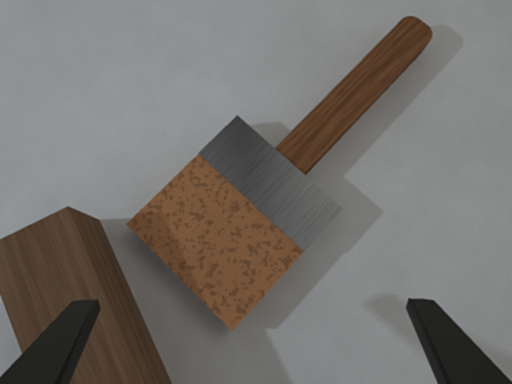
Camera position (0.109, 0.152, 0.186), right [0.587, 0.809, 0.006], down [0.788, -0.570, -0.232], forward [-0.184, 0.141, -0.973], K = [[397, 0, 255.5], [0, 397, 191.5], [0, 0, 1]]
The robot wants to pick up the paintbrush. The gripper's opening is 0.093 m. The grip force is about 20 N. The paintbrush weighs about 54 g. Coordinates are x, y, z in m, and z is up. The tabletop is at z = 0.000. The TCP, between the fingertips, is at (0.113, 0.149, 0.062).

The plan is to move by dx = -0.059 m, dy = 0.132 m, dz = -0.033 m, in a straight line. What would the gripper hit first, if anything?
Nothing
